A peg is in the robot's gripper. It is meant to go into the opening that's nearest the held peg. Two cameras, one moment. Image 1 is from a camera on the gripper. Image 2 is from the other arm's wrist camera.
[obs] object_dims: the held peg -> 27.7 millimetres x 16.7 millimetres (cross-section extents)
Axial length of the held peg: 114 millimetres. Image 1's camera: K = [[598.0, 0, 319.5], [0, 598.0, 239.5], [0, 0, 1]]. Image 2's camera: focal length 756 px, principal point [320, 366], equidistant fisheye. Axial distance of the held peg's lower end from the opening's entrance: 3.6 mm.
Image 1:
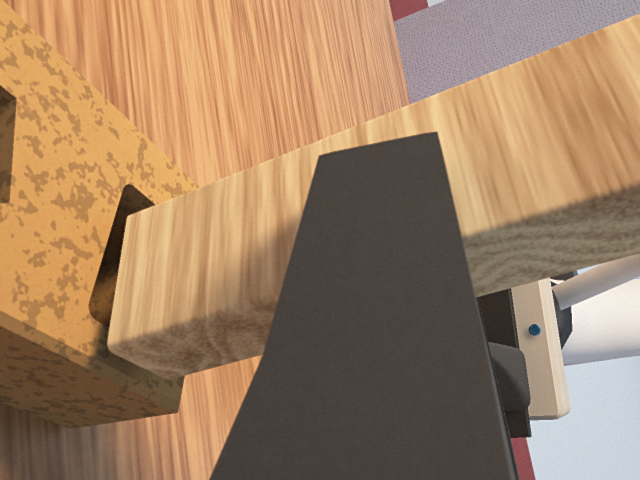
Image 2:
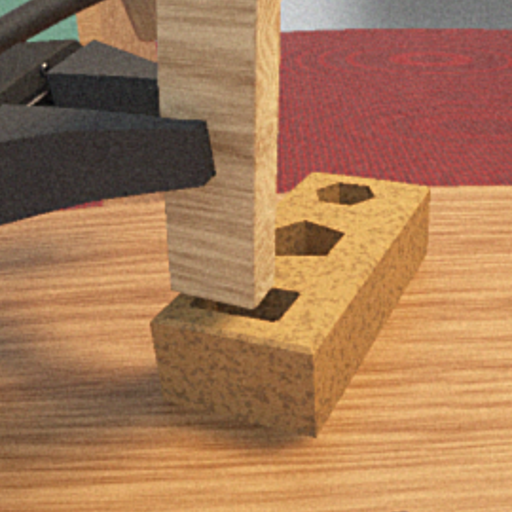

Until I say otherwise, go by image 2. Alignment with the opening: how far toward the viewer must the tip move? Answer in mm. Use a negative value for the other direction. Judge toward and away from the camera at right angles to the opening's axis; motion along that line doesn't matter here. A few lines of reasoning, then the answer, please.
Image 2: tip at [222, 285], opening at [245, 299]
Image 1: tip at [149, 296], opening at [142, 266]
Let g be the gap along the axis, d the offset away from image 2's camera, and s the offset to the right in image 2
s ≈ -6.3 mm
In image 2 it looks 4.7 mm out along the axis: 0.87 g + 0.5 d + 0.01 s = 4.7
In image 1 it looks -0.3 mm out along the axis: 0.76 g - 0.64 d + 0.13 s = -0.3
Solving: g = 3.5 mm, d = 3.4 mm
Answer: 3.4

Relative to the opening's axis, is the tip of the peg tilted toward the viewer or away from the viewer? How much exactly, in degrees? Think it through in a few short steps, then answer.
If it were straight, the peg would be seen about 61° from end-on
It's seen about 58° from end-on
Its tail end leans 61 - 58 = 3° toward the viewer, so its tip points away from the viewer
Answer: 3° away

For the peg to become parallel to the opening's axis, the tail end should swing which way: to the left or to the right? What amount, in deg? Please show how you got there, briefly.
Tip at [222, 285]
50 mm back along its center line: [219, 128]
If it were straight, that would be at [207, 125]
The difference has a component of 12.1 px to the right
At about 3.72 px/mm, that's 12.1 / 3.72 = 3.3 mm
Its tail end leans asin(3.3 / 50) = 4° that way, so its tip points to the left
Answer: 4° left

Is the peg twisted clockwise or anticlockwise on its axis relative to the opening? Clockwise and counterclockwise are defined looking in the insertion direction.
anticlockwise
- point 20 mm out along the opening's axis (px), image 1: [226, 242]
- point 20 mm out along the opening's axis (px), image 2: [239, 238]
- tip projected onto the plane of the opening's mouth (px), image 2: [223, 295]
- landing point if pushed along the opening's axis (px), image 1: [134, 299]

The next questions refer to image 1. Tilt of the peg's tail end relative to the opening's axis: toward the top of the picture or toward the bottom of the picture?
up

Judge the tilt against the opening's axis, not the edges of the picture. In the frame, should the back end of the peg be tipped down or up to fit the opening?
down
